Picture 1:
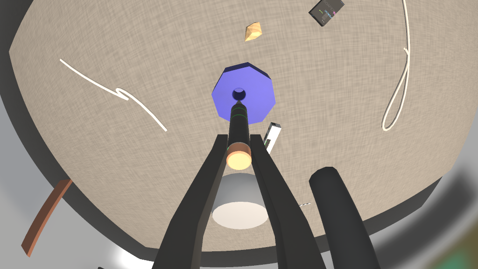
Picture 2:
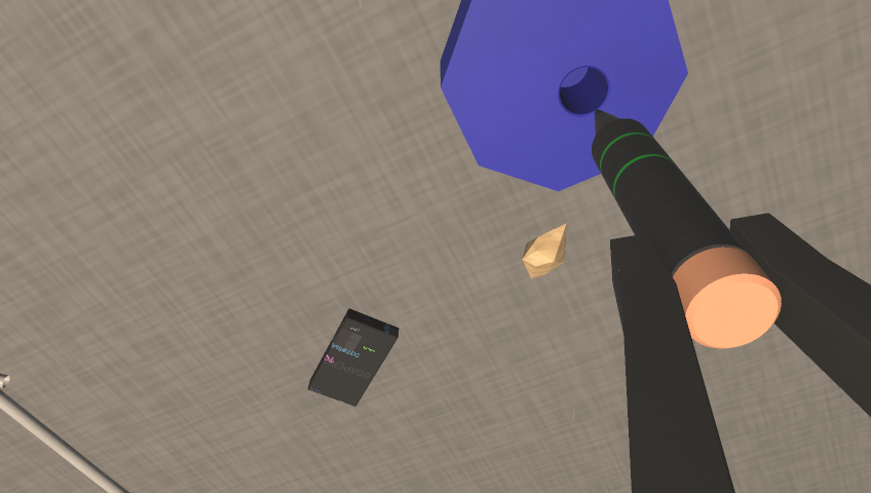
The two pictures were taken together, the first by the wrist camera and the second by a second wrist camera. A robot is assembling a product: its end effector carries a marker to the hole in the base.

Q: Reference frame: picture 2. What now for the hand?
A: It's lined up and straight, so slide it straight in.
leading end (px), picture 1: [238, 100]
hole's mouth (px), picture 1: [238, 94]
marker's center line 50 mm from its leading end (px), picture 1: [238, 121]
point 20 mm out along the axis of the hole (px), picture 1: [238, 100]
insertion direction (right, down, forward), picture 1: [0.00, -0.54, 0.84]
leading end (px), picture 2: [597, 111]
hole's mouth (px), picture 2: [584, 91]
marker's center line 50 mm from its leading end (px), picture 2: [643, 180]
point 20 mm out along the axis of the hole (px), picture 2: [597, 111]
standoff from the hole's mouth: 20 mm
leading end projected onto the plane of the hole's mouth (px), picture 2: [584, 92]
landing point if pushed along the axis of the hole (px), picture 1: [238, 94]
